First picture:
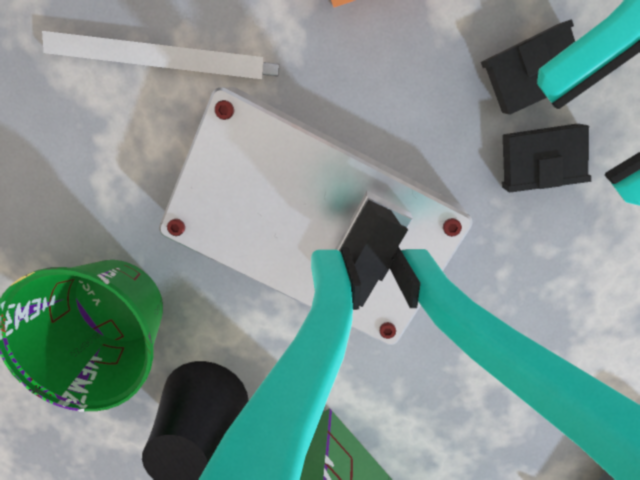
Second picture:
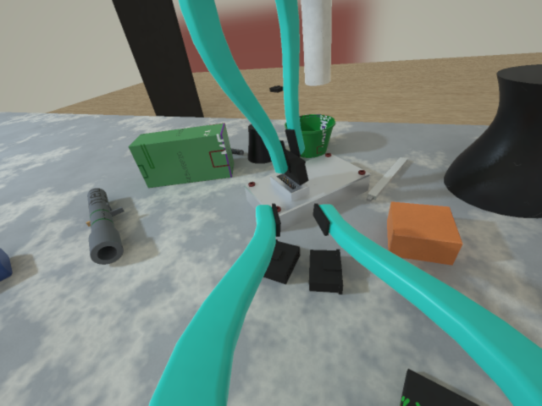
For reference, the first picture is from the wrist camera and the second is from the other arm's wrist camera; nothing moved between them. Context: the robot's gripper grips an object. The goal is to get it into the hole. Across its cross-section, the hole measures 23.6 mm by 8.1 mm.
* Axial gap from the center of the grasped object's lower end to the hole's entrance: 3.6 mm
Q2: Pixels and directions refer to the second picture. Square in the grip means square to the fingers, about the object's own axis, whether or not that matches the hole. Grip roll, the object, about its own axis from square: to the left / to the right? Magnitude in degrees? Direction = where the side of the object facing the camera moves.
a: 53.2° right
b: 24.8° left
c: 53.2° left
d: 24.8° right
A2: b
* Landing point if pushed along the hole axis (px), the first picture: (360, 235)
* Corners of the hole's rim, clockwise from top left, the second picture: (276, 176), (285, 172), (302, 185), (292, 189)
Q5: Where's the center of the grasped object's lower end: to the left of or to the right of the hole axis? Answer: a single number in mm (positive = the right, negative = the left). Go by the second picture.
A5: +5.2
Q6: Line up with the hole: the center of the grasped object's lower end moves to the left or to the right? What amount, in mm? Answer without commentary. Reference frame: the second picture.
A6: Left, 5.2 mm
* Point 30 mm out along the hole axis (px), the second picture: (285, 142)
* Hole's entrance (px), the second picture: (288, 180)
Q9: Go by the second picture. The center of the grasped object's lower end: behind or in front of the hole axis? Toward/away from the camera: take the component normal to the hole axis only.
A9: In front
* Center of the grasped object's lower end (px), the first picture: (360, 238)
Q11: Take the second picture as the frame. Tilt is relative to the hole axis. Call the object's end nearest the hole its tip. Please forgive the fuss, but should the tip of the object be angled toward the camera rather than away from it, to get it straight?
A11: Yes
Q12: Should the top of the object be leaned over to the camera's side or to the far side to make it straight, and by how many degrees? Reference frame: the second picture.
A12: To the far side, 5.3 degrees.
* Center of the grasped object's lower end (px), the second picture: (295, 176)
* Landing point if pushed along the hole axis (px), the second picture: (295, 181)
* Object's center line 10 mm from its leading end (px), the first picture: (366, 252)
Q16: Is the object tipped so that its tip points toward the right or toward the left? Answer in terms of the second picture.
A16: Its tip points toward the right.
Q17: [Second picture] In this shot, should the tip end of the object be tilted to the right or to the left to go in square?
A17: It should be tilted to the left.
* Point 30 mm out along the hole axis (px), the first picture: (367, 292)
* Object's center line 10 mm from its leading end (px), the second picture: (292, 165)
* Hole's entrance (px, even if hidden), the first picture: (365, 251)
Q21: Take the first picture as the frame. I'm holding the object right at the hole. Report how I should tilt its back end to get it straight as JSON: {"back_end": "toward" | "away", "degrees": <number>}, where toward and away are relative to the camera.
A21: {"back_end": "toward", "degrees": 5.2}
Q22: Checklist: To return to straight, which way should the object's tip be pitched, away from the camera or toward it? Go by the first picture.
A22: The tip should be pitched 5.2° away from the camera.
